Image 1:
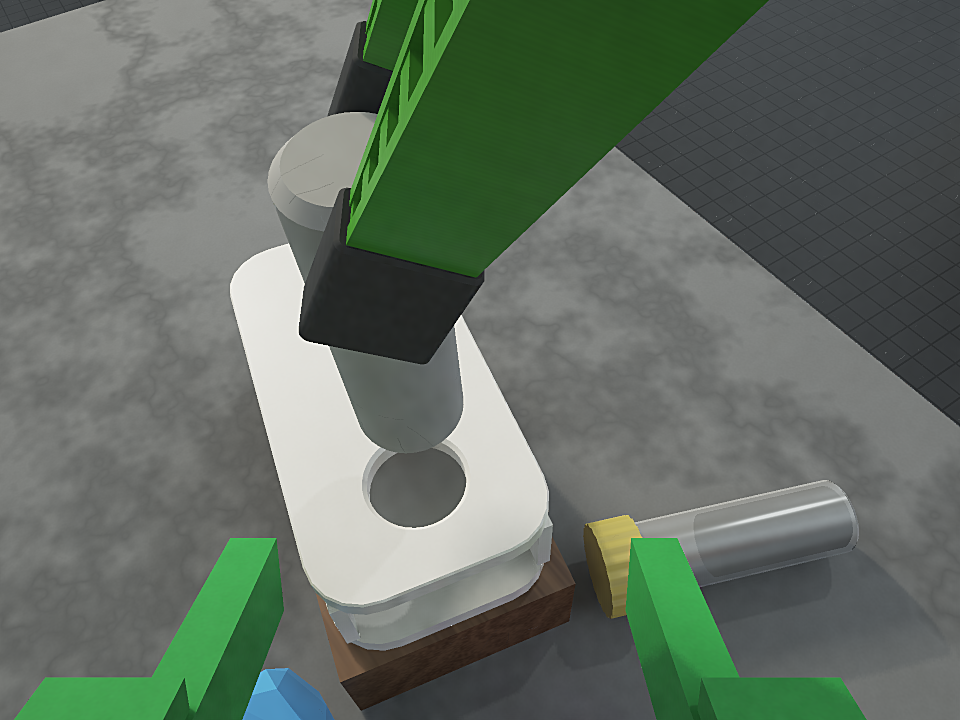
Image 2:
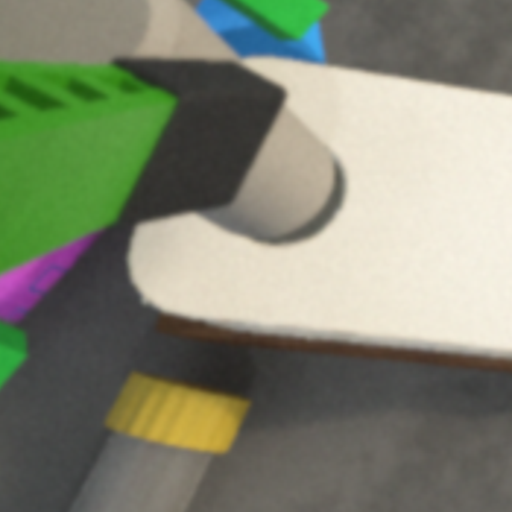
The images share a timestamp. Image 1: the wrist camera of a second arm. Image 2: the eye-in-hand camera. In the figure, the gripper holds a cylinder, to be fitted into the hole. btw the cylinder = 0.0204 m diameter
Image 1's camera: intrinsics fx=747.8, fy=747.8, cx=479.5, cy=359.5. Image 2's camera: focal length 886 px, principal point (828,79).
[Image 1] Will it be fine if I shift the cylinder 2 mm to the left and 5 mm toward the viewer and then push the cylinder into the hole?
Not yet. Swing the cylinder's rear end 4 degrees away from the viewer, pivoting on its bottom. Then make that move, and push it straight in.

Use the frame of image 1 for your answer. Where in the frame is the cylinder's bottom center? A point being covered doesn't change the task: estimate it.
(411,409)

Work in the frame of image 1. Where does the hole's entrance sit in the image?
(416,479)

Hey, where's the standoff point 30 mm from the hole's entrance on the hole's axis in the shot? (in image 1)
(397,398)

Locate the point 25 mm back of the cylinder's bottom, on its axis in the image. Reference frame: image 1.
(392,335)

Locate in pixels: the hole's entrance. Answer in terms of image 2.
(283,190)

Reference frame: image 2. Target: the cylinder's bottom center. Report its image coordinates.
(273,183)

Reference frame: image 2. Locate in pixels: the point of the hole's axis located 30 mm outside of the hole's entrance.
(230,148)

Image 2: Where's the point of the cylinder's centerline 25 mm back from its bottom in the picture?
(212,136)

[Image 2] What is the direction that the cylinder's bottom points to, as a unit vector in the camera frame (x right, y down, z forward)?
[-0.20, 0.39, 0.90]

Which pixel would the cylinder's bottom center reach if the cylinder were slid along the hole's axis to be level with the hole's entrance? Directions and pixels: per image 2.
(302,207)

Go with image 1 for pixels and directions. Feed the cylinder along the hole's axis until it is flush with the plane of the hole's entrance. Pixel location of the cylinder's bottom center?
(421,458)

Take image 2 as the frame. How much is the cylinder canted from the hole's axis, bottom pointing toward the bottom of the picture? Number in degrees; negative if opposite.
2

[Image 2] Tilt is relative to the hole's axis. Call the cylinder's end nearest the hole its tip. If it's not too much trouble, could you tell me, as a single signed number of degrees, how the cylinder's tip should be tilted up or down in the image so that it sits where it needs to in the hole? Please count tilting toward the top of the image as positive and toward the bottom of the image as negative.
+2°
